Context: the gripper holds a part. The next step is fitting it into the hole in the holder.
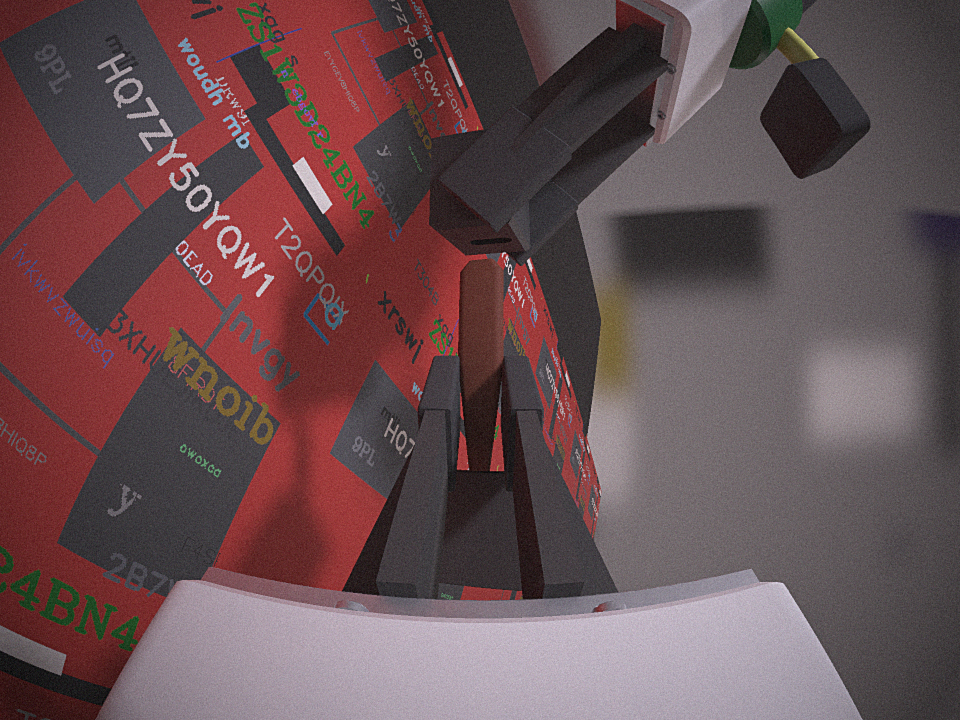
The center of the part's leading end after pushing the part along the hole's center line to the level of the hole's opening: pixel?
(481, 232)
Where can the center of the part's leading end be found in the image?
(481, 261)
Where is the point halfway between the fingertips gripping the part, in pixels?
(480, 392)
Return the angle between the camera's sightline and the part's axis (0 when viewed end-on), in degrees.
66 degrees
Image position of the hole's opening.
(490, 241)
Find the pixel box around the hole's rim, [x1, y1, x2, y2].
[469, 237, 512, 245]
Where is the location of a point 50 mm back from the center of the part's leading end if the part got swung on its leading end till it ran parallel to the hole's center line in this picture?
(482, 404)
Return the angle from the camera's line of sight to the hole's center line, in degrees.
72 degrees
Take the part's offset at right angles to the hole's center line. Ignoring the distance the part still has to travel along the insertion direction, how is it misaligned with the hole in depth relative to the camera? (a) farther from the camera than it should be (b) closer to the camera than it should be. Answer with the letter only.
b
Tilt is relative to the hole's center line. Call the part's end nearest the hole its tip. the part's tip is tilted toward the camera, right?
no
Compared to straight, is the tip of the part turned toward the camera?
No
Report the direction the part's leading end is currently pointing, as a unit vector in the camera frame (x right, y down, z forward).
[0.01, -0.98, 0.18]
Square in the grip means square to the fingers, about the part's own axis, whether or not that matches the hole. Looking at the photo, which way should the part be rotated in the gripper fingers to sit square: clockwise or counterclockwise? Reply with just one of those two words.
clockwise
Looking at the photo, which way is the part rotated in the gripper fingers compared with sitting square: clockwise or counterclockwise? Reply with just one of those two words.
counterclockwise
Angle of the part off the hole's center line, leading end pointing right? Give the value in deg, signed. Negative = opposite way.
1
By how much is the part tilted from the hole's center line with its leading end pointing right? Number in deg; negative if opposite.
1
